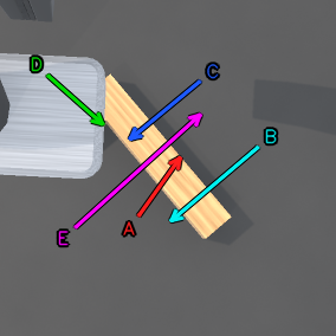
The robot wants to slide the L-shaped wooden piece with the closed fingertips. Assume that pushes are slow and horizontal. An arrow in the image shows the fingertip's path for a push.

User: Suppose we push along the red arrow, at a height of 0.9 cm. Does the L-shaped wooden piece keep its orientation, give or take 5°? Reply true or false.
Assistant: false
